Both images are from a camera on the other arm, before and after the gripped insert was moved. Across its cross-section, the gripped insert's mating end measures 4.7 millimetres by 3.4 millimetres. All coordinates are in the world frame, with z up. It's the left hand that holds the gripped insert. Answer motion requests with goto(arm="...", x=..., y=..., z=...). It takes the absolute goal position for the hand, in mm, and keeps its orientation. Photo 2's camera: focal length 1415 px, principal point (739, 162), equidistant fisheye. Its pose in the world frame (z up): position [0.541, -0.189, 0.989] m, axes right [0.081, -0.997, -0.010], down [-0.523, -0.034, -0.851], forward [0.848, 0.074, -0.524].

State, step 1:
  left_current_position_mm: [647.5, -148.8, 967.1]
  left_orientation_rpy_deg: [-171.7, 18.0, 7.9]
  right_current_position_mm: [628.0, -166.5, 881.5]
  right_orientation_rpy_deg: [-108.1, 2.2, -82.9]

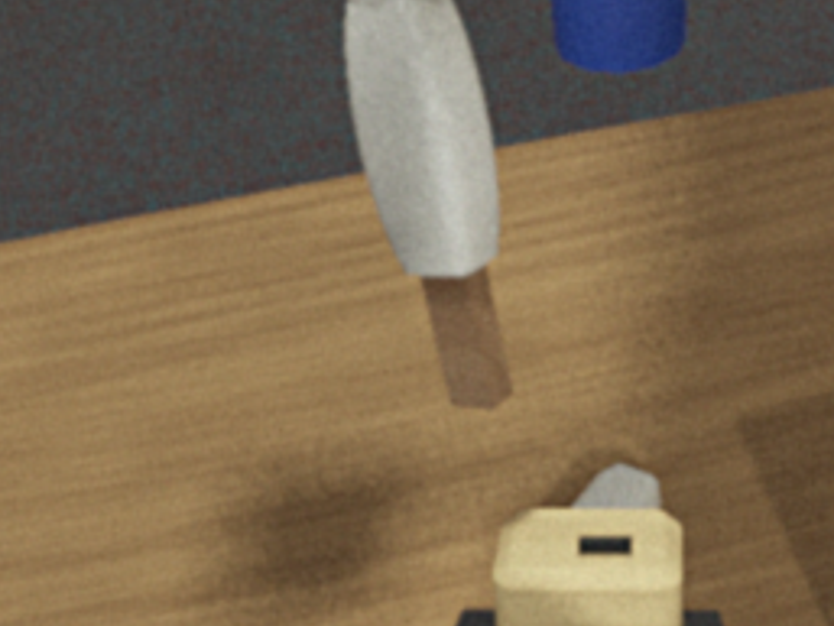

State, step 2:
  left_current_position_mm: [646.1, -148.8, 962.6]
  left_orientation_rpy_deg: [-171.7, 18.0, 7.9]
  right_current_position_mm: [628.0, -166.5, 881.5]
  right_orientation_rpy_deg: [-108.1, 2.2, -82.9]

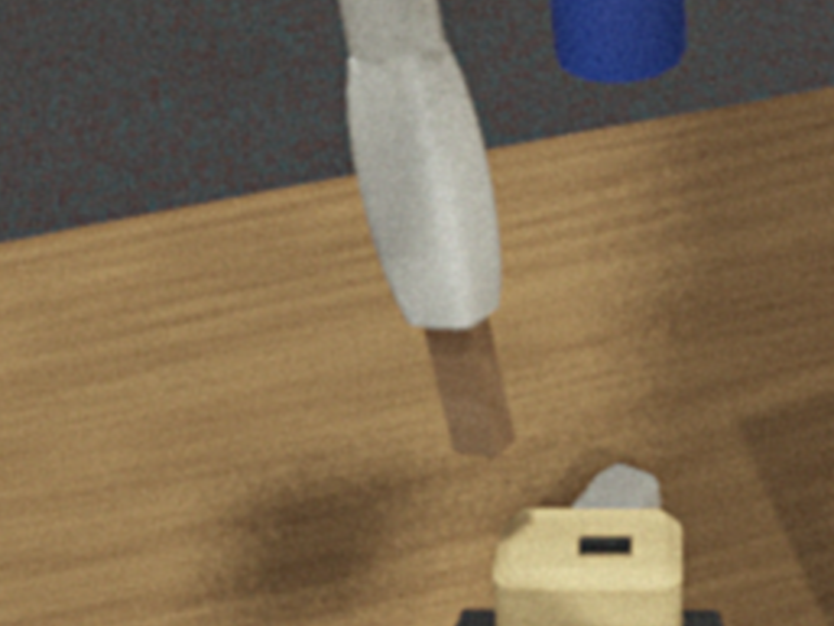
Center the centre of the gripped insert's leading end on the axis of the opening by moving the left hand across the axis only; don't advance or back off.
goto(arm="left", x=649.1, y=-159.0, z=961.7)
